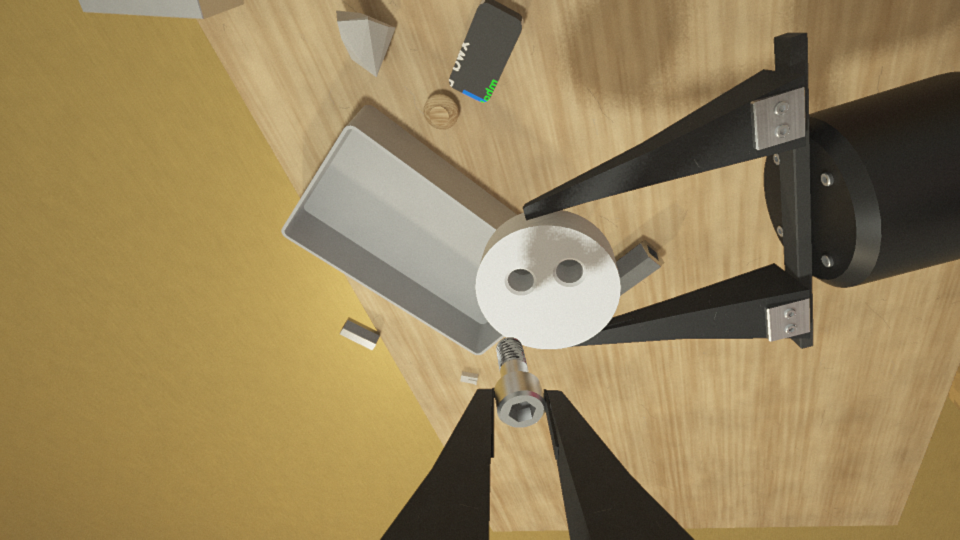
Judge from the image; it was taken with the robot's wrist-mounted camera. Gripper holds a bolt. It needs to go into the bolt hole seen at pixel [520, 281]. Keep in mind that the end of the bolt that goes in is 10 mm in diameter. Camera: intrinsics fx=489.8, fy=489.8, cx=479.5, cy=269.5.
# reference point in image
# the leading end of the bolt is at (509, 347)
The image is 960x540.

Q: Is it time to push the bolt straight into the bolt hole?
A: No. Tilt the bolt's back end 12 deg left, pivoting on its tip. Shift the bolt 0.10 cm right and 1.06 cm to the near side. Then slide it straight in.
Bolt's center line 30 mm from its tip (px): (520, 405)
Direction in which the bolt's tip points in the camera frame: [-0.07, -0.48, 0.88]
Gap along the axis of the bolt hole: 3.04 cm
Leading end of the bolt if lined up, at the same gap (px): (515, 323)
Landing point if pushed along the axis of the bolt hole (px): (515, 303)
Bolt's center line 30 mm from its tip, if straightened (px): (501, 405)
